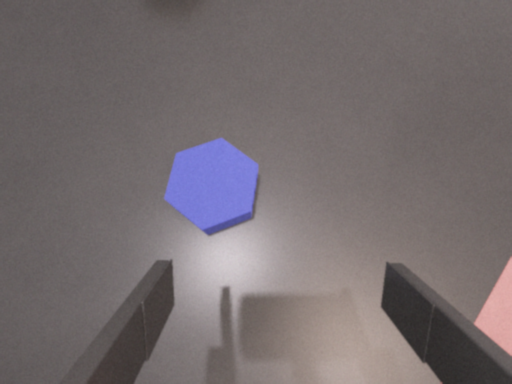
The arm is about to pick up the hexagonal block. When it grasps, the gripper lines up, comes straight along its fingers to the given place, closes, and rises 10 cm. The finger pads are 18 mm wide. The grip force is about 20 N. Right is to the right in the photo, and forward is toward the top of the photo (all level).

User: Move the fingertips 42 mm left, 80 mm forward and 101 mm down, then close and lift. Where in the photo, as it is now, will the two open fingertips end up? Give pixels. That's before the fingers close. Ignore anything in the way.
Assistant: [166, 178] and [260, 179]

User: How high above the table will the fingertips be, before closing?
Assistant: 20 mm

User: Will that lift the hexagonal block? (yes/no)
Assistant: yes
